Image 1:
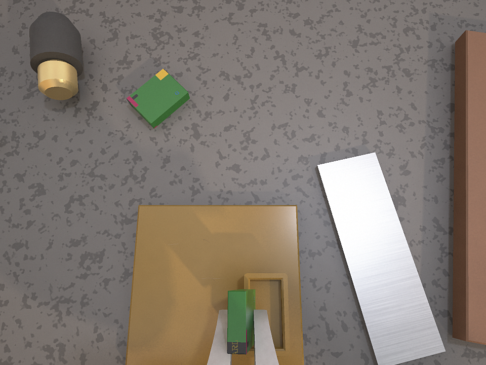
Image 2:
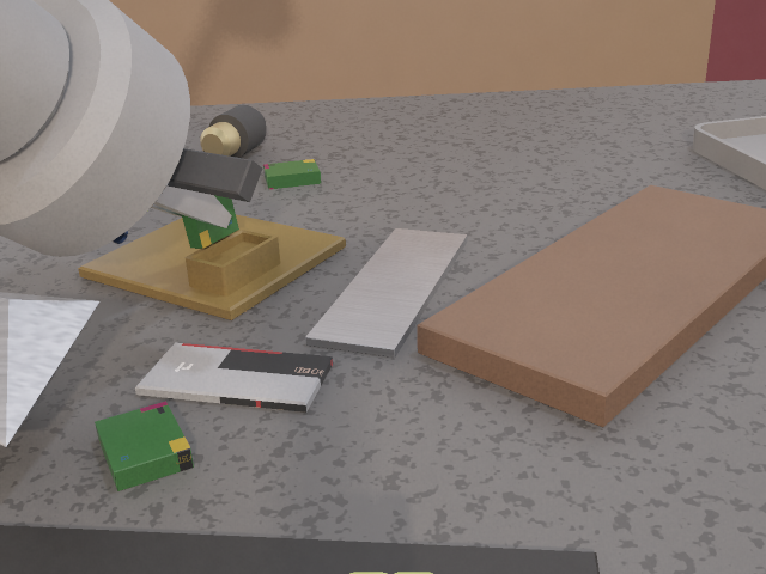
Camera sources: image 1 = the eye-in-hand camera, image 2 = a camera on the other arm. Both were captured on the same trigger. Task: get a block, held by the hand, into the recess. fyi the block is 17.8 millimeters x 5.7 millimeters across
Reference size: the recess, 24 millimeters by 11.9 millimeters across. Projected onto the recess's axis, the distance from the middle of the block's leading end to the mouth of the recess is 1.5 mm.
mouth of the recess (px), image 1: (266, 313)
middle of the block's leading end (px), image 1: (247, 314)
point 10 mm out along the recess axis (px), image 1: (268, 316)
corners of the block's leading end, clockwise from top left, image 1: (240, 289), (255, 289), (255, 341), (240, 341)
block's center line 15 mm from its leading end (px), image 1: (241, 319)
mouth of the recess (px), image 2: (232, 246)
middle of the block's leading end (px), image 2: (215, 239)
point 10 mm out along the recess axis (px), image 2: (228, 218)
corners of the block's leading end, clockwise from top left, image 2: (190, 248), (226, 229), (239, 229), (203, 249)
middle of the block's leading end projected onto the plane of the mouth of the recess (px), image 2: (215, 243)
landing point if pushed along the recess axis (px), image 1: (247, 314)
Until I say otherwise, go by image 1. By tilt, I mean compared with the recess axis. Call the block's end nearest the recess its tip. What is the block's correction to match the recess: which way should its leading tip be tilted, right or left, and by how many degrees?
Left, 9 degrees
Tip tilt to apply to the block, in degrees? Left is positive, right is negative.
+9°
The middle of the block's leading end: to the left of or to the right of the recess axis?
left
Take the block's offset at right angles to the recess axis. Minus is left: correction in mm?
6.8 mm
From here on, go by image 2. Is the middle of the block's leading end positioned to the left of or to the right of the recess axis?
left
